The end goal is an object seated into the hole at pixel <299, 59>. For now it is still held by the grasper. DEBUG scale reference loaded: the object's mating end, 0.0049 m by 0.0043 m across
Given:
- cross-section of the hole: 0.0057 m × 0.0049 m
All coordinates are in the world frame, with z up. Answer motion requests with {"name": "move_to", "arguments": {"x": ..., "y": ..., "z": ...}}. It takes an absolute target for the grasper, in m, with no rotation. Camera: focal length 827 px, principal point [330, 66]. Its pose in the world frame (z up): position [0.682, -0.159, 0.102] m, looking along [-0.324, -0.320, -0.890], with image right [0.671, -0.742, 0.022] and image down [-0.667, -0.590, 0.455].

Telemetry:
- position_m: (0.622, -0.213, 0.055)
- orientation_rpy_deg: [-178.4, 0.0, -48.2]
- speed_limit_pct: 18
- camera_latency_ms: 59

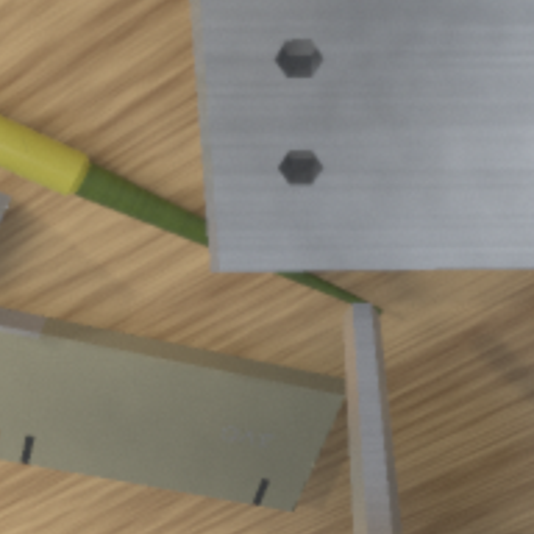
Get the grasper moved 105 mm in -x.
{"name": "move_to", "arguments": {"x": 0.517, "y": -0.213, "z": 0.055}}

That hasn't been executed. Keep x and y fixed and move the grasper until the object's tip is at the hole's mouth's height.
{"name": "move_to", "arguments": {"x": 0.622, "y": -0.213, "z": 0.054}}
